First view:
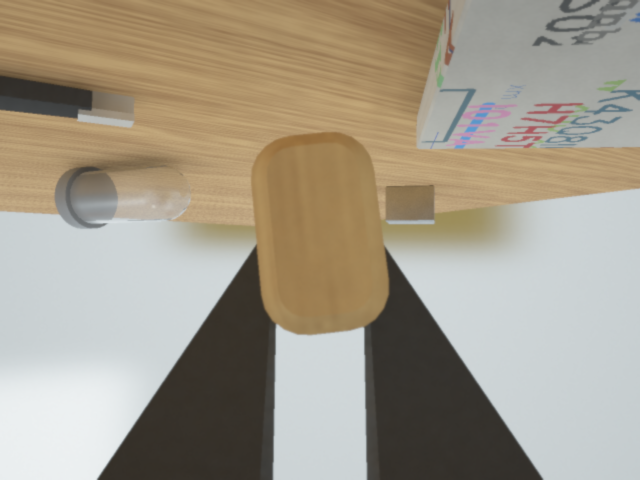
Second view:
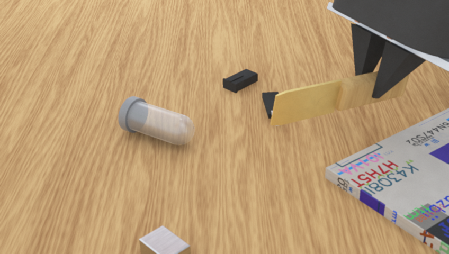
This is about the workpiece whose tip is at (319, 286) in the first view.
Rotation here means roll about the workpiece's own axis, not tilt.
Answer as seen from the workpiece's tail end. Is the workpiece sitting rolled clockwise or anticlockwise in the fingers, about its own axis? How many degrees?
anticlockwise, 6°
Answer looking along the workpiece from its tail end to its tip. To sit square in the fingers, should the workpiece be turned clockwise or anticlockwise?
clockwise
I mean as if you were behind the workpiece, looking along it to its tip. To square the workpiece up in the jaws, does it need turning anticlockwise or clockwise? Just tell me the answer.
clockwise
